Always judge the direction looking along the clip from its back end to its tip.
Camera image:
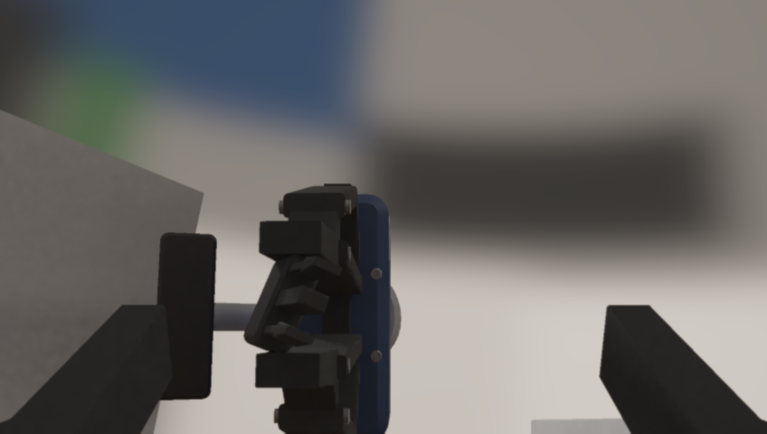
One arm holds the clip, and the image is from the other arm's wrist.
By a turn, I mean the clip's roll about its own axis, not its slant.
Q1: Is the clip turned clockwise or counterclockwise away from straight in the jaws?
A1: counterclockwise
